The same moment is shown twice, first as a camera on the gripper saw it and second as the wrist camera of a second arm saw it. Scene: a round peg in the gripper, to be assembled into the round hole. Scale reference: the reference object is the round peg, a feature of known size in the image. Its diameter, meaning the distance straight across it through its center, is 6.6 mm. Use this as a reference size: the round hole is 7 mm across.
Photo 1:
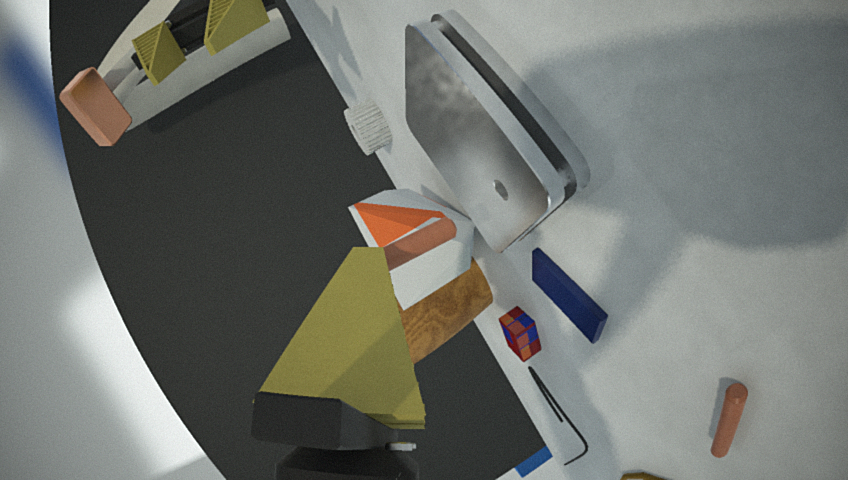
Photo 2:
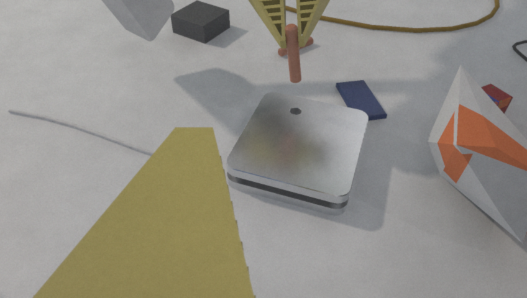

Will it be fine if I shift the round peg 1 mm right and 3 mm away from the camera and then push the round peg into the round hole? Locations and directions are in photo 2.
Not yet. That move goes the wrong way. Swing the round peg's rear end 8° right, pivoting on its leading end. Move the round peg 1 mm right and 3 mm towards the camera. Then slide it straight in.
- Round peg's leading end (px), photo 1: [452, 225]
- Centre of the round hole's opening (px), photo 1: [500, 190]
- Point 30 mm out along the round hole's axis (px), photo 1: [417, 239]
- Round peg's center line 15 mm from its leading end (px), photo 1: [407, 248]
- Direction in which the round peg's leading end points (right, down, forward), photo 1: [0.86, -0.43, 0.28]
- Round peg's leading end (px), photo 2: [295, 81]
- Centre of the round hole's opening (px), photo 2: [295, 110]
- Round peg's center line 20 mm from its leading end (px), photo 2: [293, 50]
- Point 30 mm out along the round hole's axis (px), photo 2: [299, 68]
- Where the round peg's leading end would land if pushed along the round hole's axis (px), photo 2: [293, 108]
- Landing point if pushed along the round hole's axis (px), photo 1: [506, 193]
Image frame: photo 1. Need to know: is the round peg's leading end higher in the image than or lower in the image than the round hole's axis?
Lower
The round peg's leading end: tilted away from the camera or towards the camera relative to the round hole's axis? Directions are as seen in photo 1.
Away
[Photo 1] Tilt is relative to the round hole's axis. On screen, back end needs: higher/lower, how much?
Lower, 4°
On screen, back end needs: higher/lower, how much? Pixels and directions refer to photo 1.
Lower, 4°
